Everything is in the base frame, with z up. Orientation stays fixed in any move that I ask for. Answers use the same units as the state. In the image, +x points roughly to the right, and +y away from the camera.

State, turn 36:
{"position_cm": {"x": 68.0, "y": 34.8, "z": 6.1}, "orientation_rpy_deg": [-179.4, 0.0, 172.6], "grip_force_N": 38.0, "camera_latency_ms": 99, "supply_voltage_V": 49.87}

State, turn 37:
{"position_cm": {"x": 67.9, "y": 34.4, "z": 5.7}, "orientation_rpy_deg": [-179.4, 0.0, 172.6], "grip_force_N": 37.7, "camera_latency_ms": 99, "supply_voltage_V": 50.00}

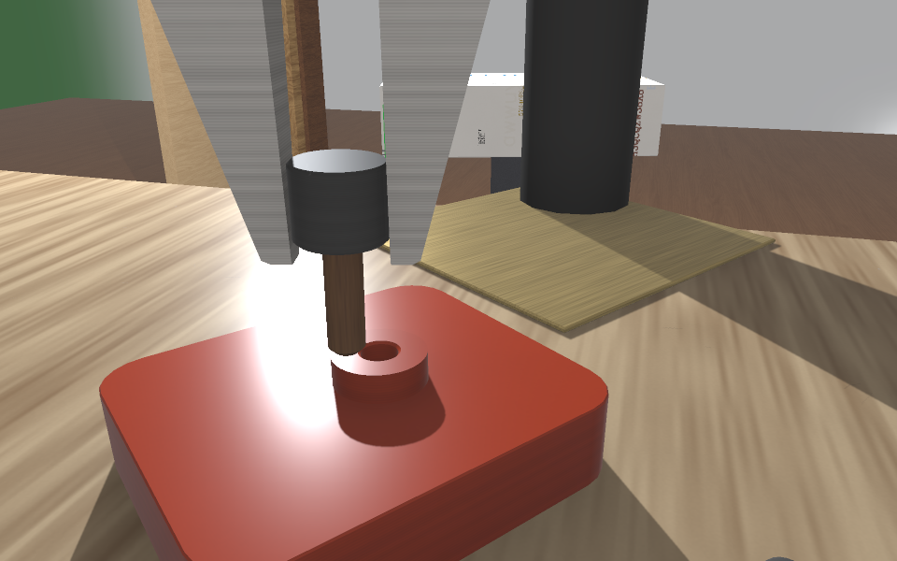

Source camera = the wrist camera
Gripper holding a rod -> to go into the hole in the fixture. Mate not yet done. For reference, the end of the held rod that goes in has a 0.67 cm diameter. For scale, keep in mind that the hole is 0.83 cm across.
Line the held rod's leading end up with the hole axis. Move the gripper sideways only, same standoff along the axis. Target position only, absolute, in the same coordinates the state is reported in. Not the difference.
{"x": 68.5, "y": 36.9, "z": 5.7}
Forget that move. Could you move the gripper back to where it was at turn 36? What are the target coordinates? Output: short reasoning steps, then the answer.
Now at {"x": 67.9, "y": 34.4, "z": 5.7}
Move by {"x": 0.1, "y": 0.4, "z": 0.4}
x: 67.9 + 0.1 = 68.0
y: 34.4 + 0.4 = 34.8
z: 5.7 + 0.4 = 6.1
=> {"x": 68.0, "y": 34.8, "z": 6.1}
